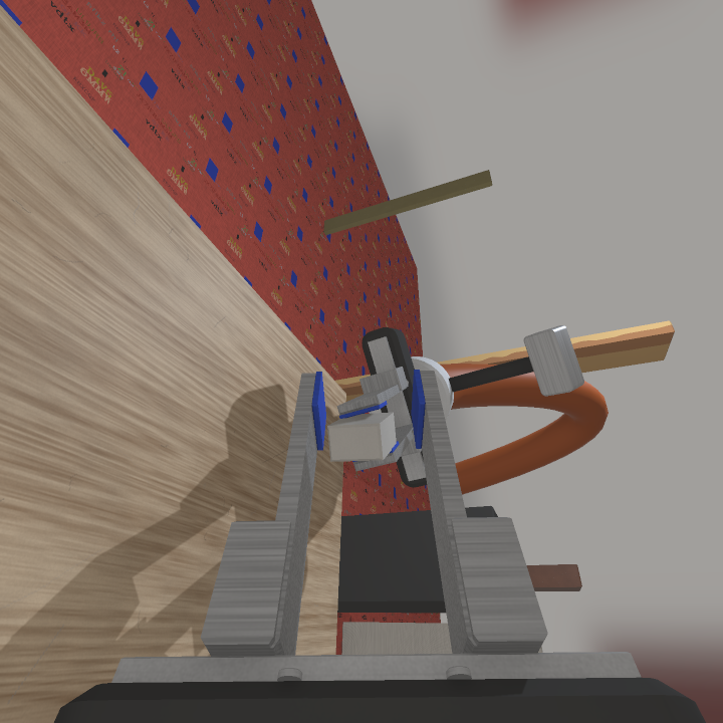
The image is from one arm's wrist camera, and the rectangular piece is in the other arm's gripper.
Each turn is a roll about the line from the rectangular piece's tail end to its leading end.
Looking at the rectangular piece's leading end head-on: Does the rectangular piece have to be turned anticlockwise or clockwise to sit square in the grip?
anticlockwise
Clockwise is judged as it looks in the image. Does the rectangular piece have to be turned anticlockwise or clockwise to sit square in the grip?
anticlockwise
